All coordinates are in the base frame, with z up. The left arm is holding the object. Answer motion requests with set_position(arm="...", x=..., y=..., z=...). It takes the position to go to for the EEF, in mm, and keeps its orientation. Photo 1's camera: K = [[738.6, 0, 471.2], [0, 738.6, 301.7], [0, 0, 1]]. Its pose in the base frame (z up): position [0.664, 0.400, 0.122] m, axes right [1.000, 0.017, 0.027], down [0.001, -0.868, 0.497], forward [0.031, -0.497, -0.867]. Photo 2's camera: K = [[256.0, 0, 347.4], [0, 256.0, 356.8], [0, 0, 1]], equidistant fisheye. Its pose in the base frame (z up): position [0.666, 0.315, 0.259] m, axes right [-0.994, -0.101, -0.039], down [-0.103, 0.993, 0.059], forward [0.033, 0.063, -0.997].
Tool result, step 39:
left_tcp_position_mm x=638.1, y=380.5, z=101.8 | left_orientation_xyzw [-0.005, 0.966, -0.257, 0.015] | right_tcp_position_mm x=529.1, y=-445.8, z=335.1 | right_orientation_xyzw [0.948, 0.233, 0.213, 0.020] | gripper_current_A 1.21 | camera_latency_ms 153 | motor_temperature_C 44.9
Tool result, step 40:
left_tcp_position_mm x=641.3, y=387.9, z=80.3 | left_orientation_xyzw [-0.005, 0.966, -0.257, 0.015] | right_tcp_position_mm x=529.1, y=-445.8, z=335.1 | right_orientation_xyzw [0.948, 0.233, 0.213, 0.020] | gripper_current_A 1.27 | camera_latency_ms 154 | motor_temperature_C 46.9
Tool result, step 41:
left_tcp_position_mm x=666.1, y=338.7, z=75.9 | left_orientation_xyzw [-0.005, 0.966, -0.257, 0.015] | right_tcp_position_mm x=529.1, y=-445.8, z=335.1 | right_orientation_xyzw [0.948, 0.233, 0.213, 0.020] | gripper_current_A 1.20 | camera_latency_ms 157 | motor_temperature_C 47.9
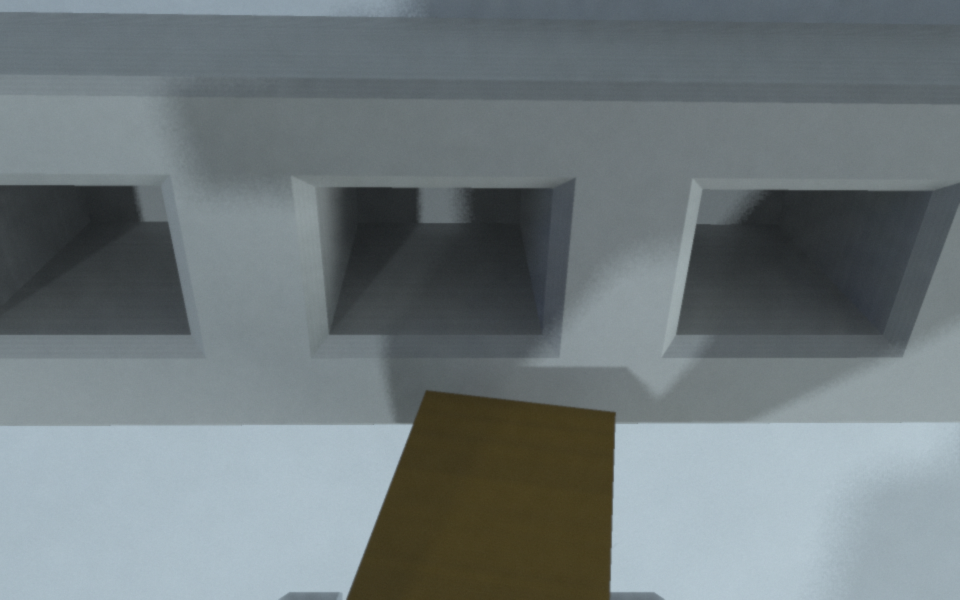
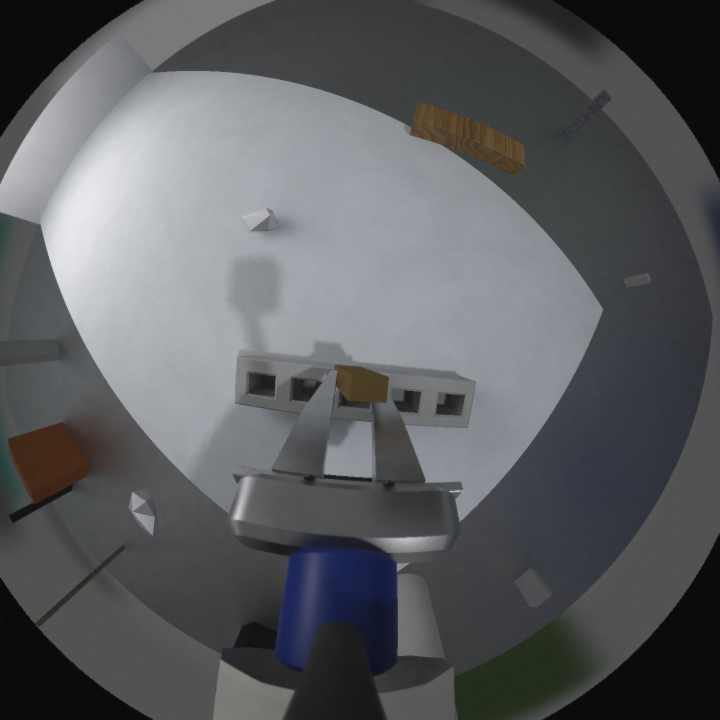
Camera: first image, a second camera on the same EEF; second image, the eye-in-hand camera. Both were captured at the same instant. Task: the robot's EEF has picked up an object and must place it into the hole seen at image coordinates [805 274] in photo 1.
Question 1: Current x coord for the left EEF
666.1 mm
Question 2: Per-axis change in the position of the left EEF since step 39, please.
x=28.0, y=-41.8, z=-25.9
